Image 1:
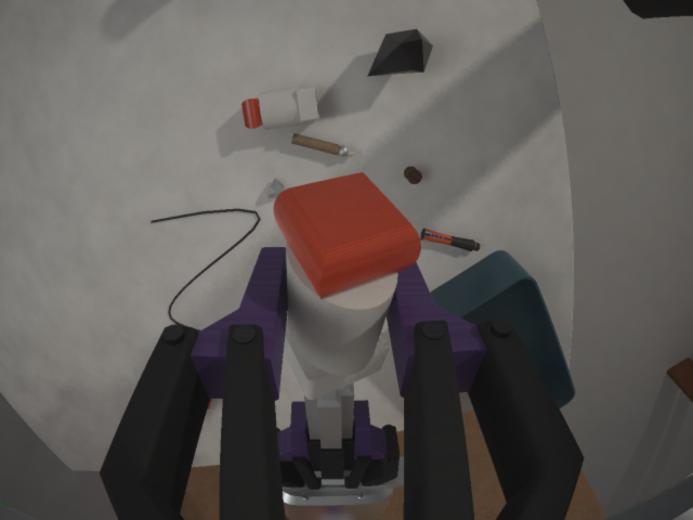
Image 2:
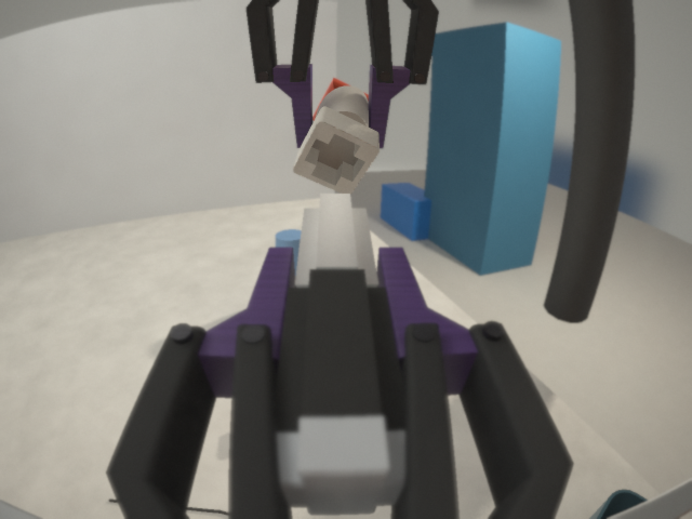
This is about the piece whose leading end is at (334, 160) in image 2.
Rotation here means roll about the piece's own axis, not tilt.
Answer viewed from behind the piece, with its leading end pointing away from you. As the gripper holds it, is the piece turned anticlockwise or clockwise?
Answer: Anticlockwise
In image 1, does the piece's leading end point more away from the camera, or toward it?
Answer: Away
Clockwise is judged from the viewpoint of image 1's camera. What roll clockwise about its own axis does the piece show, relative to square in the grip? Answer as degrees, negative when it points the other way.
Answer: -26
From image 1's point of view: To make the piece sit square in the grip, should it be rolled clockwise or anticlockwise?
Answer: Clockwise
